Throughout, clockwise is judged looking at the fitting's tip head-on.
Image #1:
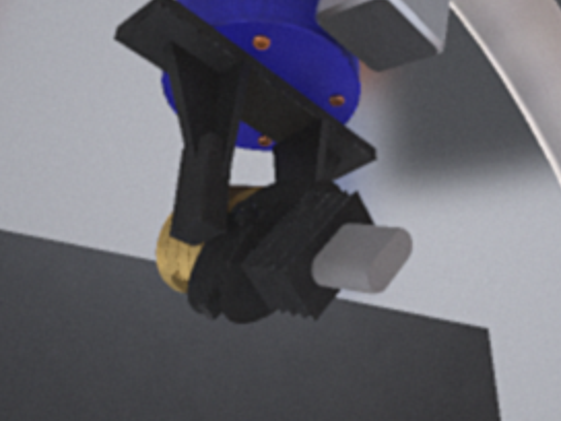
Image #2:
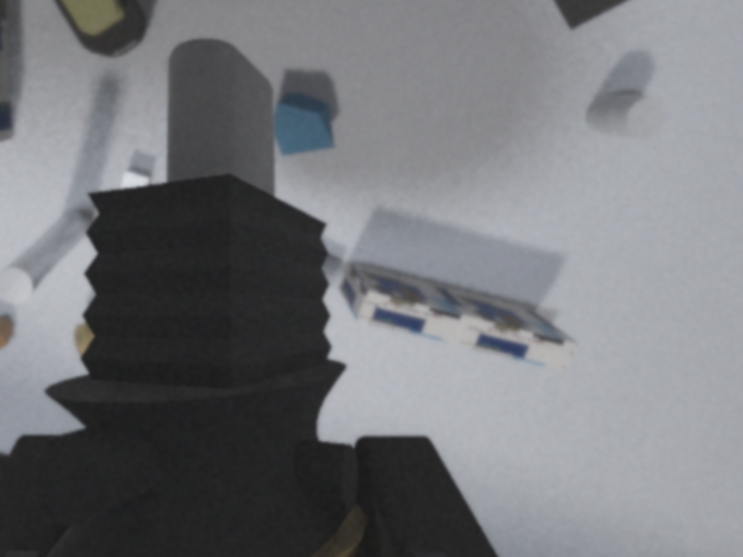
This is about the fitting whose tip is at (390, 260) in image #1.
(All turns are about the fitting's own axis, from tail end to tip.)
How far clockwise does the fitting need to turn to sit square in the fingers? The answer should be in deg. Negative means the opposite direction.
-28
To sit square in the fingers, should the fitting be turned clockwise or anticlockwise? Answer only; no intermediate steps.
Anticlockwise
